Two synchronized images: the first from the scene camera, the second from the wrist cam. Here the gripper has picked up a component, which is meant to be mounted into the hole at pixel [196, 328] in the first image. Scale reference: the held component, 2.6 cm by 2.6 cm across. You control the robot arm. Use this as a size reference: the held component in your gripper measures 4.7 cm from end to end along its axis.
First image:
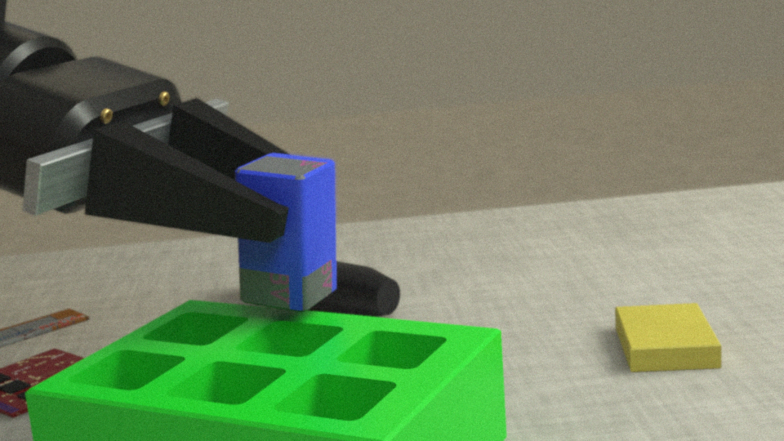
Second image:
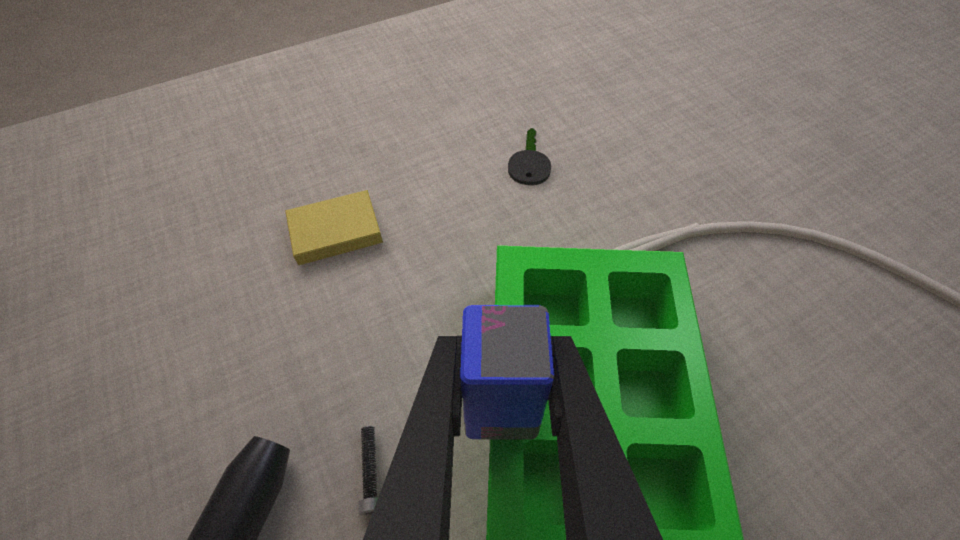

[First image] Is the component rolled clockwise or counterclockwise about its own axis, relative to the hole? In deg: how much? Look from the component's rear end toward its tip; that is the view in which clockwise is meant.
counterclockwise, 2 deg

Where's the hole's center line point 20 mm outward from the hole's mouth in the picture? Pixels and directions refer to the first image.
(189, 272)

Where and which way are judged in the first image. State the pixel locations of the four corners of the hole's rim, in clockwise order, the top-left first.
(138, 338), (186, 311), (252, 317), (206, 346)

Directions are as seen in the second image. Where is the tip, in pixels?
(501, 404)

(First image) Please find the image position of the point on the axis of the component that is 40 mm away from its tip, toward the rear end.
(286, 184)

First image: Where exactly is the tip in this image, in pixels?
(289, 295)

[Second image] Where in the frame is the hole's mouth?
(563, 480)

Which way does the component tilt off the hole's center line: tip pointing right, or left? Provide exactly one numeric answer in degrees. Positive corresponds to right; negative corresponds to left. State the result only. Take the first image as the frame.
-4

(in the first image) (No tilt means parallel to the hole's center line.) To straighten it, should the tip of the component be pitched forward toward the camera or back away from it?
The tip should be pitched forward toward the camera.

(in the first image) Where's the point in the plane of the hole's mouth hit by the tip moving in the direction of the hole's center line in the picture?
(290, 312)

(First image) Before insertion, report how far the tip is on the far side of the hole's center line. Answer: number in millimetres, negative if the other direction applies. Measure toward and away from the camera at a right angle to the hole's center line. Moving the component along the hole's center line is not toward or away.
4

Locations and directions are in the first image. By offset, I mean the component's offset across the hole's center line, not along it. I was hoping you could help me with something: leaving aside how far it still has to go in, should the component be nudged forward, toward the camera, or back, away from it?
forward

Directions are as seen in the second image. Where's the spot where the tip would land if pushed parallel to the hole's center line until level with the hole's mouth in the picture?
(500, 409)

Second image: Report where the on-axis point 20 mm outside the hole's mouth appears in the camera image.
(571, 469)

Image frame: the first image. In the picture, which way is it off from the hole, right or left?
right

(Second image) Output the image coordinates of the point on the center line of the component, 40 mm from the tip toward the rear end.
(505, 352)

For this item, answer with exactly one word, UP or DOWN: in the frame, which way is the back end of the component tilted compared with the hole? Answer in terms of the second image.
UP
